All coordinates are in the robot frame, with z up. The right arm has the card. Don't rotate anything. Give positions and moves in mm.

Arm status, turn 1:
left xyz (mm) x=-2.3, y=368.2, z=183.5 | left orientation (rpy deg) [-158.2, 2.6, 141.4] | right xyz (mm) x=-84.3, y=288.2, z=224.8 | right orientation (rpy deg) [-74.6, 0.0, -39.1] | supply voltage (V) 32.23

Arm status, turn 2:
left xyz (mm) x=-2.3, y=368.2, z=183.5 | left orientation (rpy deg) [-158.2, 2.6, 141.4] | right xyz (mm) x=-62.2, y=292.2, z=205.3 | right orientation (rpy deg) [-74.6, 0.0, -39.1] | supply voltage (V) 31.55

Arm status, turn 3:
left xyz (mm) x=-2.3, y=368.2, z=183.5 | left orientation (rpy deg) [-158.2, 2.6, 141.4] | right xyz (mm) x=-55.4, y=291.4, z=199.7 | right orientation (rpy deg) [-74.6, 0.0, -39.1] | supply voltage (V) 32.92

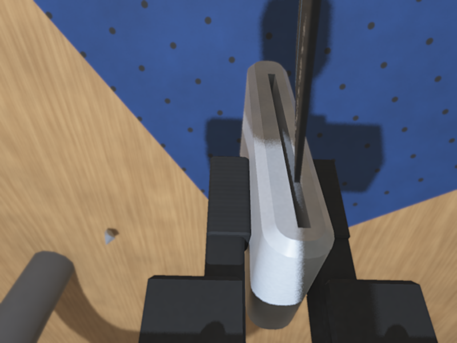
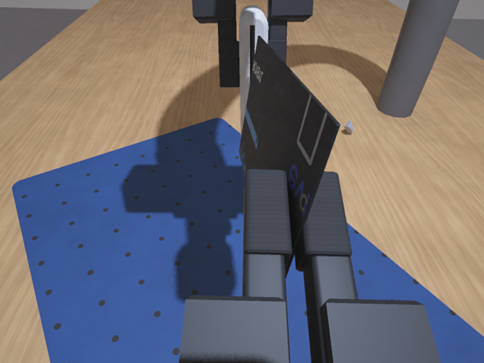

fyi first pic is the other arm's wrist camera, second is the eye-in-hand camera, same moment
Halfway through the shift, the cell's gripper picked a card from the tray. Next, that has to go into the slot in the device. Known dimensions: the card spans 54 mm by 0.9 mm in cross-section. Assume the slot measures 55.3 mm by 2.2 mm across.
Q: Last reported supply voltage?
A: 32.92 V
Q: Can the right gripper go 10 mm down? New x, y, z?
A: x=-55.4, y=291.4, z=189.7
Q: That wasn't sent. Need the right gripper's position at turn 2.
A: x=-62.2, y=292.2, z=205.3
